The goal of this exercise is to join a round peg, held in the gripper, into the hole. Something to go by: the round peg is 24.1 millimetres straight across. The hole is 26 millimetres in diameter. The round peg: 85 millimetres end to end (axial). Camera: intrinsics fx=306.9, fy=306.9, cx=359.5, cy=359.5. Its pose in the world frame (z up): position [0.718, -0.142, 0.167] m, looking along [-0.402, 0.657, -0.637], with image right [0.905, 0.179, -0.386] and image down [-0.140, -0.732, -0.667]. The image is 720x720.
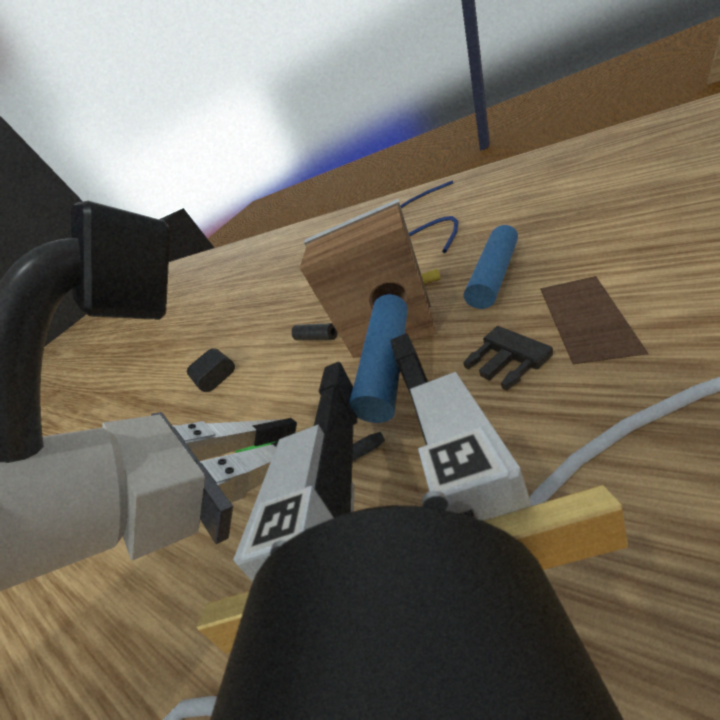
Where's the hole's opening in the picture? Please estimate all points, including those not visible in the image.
(389, 300)
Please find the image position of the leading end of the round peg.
(390, 309)
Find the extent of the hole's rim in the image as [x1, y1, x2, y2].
[371, 284, 407, 314]
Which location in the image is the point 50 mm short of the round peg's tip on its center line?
(380, 360)
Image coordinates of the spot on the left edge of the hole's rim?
(372, 302)
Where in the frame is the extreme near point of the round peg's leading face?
(388, 294)
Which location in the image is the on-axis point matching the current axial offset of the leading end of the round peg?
(390, 308)
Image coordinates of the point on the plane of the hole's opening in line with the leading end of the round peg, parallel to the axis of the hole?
(389, 300)
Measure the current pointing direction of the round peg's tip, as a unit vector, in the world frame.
[0.00, 1.00, -0.01]
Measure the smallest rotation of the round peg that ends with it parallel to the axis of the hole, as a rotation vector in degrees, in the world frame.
[1, 0, 11]
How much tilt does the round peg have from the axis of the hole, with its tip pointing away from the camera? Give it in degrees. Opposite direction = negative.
-2
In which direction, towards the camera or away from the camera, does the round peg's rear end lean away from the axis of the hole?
Away
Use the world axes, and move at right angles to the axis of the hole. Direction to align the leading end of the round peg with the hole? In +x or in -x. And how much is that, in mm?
+x, 0.3 mm
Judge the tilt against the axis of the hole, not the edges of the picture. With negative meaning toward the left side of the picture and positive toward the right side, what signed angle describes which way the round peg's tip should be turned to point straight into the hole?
-11°
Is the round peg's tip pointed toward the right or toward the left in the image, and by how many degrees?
Toward the right, 11°
